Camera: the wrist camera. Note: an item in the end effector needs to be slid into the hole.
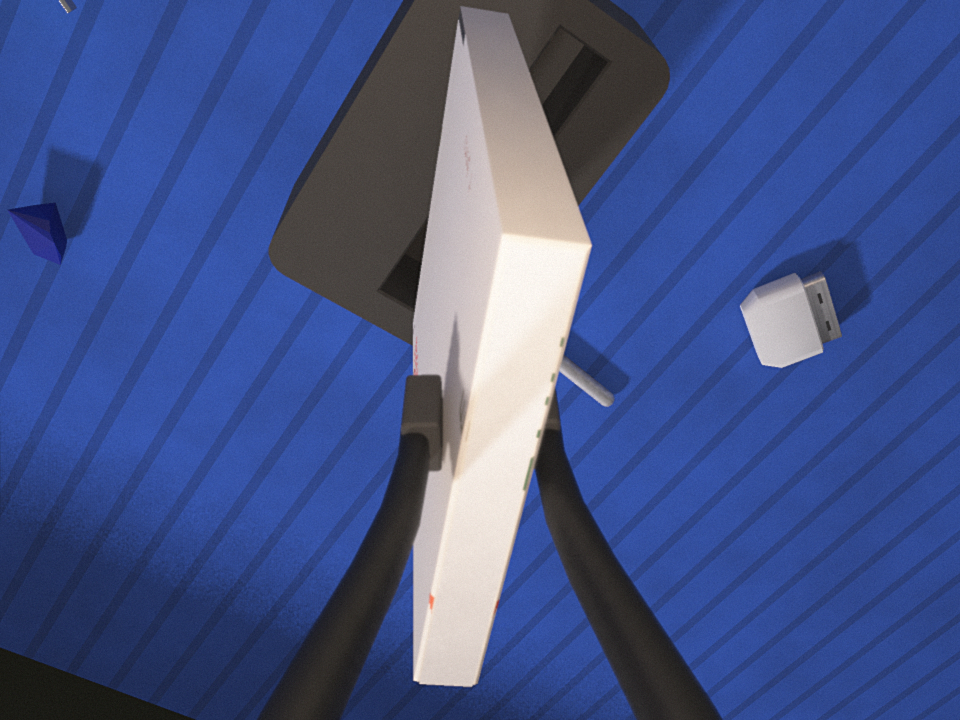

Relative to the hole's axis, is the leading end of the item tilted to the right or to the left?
Left
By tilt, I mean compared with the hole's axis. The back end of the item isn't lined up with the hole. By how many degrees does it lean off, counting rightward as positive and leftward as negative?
+2°
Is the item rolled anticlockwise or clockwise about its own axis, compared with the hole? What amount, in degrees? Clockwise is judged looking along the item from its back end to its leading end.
Anticlockwise, 24 degrees
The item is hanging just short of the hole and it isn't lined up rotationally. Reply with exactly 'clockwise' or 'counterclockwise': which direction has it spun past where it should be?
counterclockwise
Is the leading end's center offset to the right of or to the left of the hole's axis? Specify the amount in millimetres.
Left, 8 mm
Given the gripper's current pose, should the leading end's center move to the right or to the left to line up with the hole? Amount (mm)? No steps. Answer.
Right, 8 mm
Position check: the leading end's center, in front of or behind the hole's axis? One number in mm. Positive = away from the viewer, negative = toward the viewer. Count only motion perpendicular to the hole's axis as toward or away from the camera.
-9
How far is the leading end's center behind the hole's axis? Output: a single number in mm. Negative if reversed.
-9
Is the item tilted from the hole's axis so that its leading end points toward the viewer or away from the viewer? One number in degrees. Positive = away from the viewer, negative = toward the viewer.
-2
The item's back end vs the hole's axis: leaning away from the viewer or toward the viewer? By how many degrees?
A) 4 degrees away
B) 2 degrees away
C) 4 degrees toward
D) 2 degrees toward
B
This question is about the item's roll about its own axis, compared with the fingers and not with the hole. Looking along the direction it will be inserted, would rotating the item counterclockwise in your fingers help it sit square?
Yes
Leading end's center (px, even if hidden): (455, 182)
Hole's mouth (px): (486, 184)
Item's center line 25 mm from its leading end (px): (460, 224)
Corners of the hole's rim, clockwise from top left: (560, 28), (608, 63), (424, 315), (379, 290)
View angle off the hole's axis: 21 degrees
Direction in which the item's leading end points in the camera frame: [-0.06, -0.56, 0.83]
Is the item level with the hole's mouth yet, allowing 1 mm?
No
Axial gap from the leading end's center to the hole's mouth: 20 mm
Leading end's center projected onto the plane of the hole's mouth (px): (456, 156)
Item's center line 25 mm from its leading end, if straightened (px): (455, 221)
